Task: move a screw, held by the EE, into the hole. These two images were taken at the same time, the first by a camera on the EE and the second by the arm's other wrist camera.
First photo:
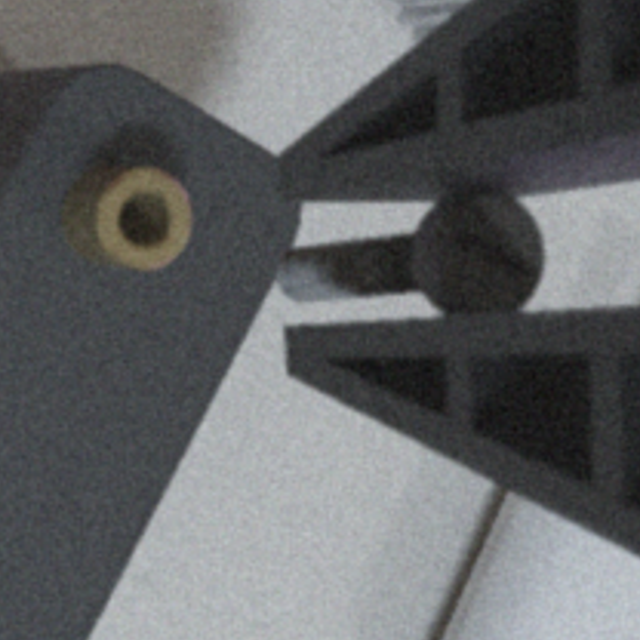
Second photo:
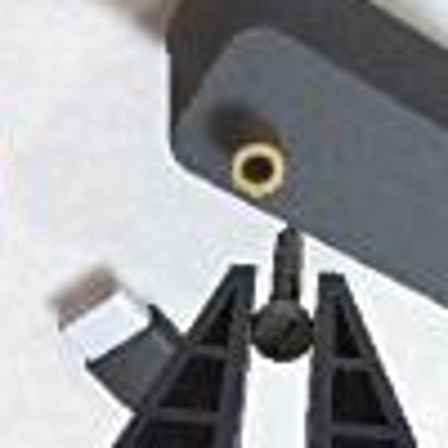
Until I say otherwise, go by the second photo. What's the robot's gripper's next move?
Tilt the screw's tail end 7 deg to the right, pivoting on its tip. Shift the screw 3.1 mm to the left and 1.2 mm away from the viewer. Then guide it straight in.
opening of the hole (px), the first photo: (146,219)
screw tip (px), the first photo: (299,274)
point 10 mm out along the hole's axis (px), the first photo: (198,225)
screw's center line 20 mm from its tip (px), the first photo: (459,257)
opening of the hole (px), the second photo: (257,170)
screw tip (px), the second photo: (290,239)
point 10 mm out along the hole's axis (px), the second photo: (262,203)
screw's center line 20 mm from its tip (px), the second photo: (283,322)
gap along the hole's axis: 22.8 mm
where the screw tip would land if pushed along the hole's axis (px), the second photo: (277,159)
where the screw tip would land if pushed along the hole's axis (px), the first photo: (166,253)

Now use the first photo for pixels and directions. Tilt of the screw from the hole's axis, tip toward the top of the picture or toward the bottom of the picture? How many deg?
down, 7 deg

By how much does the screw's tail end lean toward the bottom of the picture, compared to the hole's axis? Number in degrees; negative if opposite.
-7
